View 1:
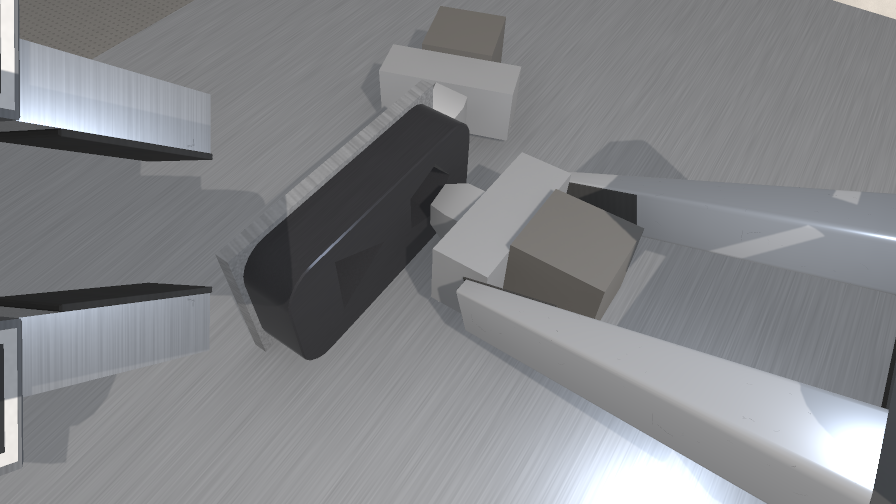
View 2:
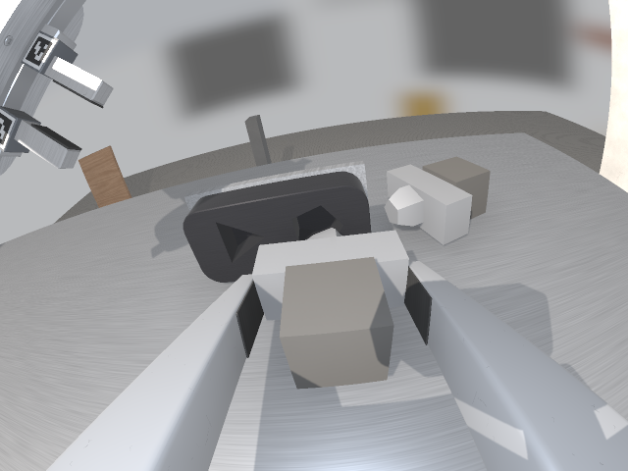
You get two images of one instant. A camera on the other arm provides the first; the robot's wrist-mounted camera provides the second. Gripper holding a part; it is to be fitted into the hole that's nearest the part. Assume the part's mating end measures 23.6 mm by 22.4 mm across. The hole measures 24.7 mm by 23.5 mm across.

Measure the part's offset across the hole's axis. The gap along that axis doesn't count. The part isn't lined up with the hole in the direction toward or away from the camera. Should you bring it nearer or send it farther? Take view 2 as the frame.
Nearer

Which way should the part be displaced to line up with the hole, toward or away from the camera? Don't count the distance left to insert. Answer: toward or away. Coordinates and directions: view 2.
toward

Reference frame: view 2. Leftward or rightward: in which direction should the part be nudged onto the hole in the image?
Leftward

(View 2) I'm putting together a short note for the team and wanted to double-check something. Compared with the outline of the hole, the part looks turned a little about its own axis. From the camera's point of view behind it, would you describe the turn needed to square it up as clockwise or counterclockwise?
Counterclockwise

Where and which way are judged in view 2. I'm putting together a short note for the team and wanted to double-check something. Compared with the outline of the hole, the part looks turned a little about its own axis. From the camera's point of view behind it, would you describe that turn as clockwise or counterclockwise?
Clockwise

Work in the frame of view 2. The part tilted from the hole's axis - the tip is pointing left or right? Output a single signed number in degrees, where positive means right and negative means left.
-1

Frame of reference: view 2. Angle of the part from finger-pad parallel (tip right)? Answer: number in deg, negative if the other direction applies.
-1

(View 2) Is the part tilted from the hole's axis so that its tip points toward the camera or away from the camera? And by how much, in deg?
away, 1 degree
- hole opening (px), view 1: (428, 195)
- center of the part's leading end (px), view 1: (440, 203)
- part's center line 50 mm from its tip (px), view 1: (564, 264)
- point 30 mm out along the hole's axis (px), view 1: (501, 234)
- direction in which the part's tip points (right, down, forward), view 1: [-0.83, -0.44, 0.34]
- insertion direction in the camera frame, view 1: [-0.82, -0.46, 0.33]
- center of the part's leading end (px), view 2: (327, 241)
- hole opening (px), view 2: (316, 229)
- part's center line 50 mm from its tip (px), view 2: (335, 319)
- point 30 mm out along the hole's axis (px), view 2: (317, 269)
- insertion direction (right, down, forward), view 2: [0.00, -0.55, 0.84]
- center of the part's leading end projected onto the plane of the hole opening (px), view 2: (327, 239)
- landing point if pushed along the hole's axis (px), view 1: (435, 201)
